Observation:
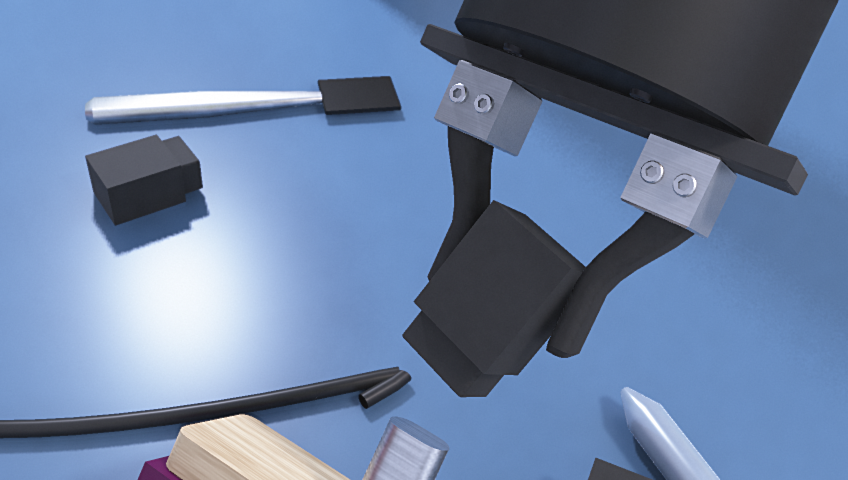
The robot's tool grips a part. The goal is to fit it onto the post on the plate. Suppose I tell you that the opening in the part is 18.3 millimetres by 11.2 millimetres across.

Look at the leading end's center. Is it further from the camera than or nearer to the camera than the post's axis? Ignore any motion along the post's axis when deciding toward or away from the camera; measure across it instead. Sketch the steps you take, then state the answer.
Leading end at (443, 366), post at (419, 433)
Gap along the axis ≈ 20.2 mm
Pushed straight on, it lands at (412, 435)
Its miss has a component of 5.6 px nearer to the camera
Scale that way ≈ 1.17 px/mm
Offset = 5.6 / 1.17 = 4.8 mm
=> nearer
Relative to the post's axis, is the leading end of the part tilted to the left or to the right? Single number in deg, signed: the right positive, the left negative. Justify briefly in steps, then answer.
Leading end at (443, 366)
30 mm back along its center line: (516, 277)
If it were straight, that would be at (492, 261)
The difference has a component of 28.6 px to the right
At about 3.98 px/mm, that's 28.6 / 3.98 = 7.2 mm
Its rear end leans asin(7.2 / 30) = 14° that way, so its leading end points to the left
=> -14
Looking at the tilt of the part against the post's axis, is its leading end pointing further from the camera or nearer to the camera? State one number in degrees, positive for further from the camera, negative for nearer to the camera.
+5
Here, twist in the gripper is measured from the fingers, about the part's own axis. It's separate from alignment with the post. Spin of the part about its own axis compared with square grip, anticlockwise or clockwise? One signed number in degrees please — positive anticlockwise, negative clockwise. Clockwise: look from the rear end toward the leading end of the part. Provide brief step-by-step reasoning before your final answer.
Across its leading end, its midline runs from (415, 336) to (473, 397)
Square in the fingers, that would run from (415, 336) to (473, 397)
So it's rolled about 0°
=> 0
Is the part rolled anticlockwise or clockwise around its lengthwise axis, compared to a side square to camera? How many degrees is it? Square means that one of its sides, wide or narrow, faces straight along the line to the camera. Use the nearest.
clockwise, 22°
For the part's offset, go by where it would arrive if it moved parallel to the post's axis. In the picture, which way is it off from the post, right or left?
left
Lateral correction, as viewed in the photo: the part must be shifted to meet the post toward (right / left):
Right
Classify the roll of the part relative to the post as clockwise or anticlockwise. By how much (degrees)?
clockwise, 8°
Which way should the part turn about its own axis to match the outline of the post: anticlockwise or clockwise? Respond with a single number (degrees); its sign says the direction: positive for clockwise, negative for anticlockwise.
-8
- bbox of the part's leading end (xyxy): [399, 334, 487, 398]
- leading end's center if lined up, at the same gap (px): (450, 365)
